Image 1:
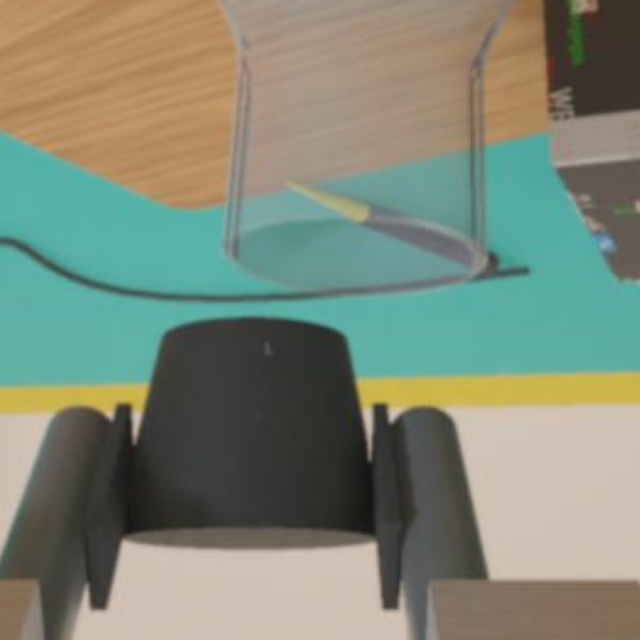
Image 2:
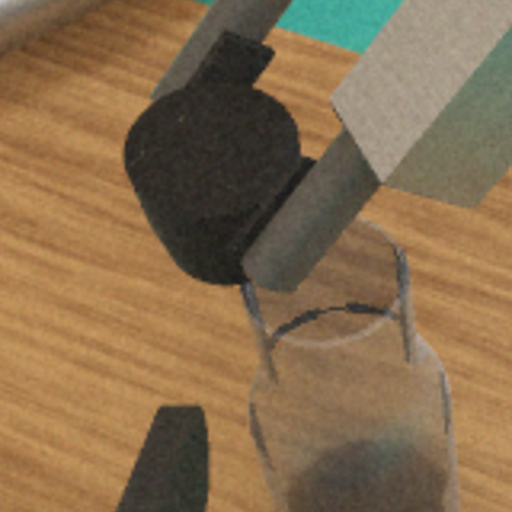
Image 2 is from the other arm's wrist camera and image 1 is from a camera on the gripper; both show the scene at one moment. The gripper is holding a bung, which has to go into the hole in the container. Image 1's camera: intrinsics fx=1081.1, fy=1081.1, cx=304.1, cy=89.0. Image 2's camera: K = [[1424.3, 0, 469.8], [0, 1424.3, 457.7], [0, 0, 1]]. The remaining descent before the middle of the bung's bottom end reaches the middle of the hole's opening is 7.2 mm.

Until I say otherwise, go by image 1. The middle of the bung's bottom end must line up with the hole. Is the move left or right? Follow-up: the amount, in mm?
Right, 11.4 mm
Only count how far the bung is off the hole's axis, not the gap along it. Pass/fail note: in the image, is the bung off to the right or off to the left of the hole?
Off to the left
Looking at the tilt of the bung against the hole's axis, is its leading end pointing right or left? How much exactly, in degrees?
Left, 3 degrees
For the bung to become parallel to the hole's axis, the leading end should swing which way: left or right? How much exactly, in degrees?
Right, 3 degrees
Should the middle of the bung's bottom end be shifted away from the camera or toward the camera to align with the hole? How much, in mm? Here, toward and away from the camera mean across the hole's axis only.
Toward, 12.3 mm
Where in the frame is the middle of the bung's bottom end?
(254, 341)
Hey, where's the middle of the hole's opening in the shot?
(353, 261)
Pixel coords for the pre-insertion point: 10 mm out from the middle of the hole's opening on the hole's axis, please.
(350, 346)
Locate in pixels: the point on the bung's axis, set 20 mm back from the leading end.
(251, 513)
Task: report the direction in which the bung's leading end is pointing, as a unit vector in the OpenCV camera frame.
[0.00, -0.89, 0.46]
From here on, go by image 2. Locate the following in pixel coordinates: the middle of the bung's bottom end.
(231, 233)
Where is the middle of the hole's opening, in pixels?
(324, 276)
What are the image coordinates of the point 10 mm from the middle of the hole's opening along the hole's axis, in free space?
(317, 241)
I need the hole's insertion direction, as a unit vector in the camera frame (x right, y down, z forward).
[0.03, 0.52, 0.85]
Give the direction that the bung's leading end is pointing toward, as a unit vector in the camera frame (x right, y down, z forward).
[0.00, 0.48, 0.88]
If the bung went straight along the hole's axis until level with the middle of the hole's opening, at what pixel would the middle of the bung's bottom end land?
(238, 258)
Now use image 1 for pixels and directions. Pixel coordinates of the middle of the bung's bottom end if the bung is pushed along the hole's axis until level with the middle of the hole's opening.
(258, 285)
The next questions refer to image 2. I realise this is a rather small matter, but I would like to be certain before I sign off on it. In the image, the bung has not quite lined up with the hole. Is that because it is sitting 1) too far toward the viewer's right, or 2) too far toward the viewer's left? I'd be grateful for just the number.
2
